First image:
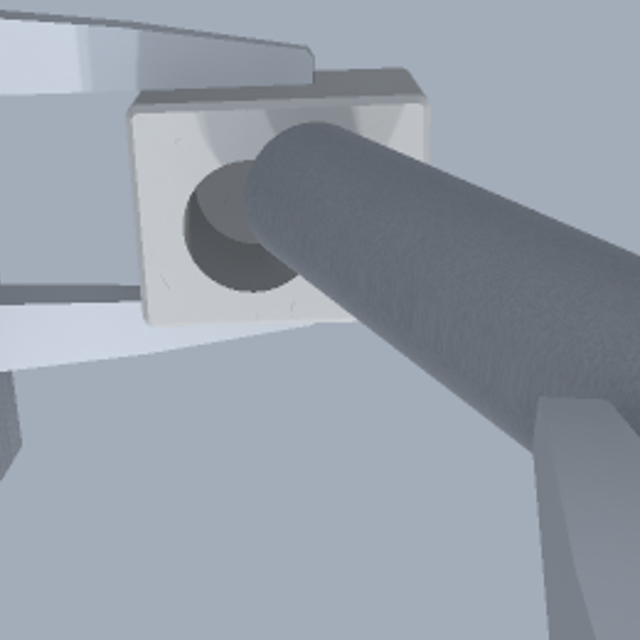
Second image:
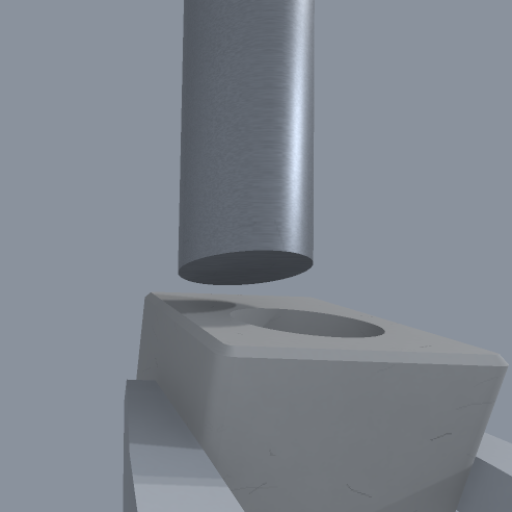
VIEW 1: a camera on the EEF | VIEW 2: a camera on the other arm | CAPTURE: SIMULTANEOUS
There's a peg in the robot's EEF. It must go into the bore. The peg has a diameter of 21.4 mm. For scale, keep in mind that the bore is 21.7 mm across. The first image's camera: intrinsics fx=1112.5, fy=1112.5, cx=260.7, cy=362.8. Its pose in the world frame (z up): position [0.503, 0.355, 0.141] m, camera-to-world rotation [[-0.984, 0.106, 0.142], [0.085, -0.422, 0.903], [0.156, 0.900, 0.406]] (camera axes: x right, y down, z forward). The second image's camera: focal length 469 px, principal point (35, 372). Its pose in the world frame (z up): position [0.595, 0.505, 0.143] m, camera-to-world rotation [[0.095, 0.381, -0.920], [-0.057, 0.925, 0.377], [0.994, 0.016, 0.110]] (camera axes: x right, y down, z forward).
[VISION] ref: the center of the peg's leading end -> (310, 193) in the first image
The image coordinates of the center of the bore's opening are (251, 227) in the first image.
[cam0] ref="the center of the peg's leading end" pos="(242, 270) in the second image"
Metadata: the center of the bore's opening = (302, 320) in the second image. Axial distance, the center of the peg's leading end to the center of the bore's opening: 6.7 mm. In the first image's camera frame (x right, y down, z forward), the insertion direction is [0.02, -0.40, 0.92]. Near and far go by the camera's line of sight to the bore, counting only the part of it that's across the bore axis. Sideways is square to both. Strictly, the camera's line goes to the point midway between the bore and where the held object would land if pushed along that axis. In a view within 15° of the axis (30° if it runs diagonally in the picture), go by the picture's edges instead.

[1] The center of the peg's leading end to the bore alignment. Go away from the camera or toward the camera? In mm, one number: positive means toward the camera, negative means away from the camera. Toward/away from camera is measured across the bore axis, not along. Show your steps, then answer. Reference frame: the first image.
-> The first image: tip at (310, 193), bore at (251, 227)
The second image: tip at (242, 270), bore at (302, 320)
Let g be the gap along the axis, d the offset away from the first image's camera, and s the offset to the right in the first image
s ≈ 9.1 mm
In the first image it looks -5.9 mm out along the axis: 0.28 g + 0.96 d - 0.09 s = -5.9
In the second image it looks 7.5 mm out along the axis: 0.99 g + 0.08 d + 0.15 s = 7.5
Solving: g = 6.8 mm, d = -7.3 mm
Final answer: -7.3

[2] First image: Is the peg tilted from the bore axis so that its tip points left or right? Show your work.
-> Tip at (310, 193)
50 mm back along its center line: (486, 297)
If it were straight, that would be at (321, 311)
The difference has a component of 168.7 px right
At about 9.12 px/mm, that's 168.7 / 9.12 = 18.5 mm
Its back end leans asin(18.5 / 50) = 22° that way, so its tip points left
Final answer: Left

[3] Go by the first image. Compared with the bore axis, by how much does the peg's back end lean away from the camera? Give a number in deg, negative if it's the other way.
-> -1
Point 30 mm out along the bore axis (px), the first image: (245, 291)
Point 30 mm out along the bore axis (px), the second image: (347, 108)
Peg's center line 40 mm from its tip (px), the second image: (245, 49)
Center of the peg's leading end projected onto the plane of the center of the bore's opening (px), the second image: (235, 308)
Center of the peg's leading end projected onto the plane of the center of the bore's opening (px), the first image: (310, 182)

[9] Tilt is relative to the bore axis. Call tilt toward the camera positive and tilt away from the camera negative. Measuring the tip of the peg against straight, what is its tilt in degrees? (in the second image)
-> +20°
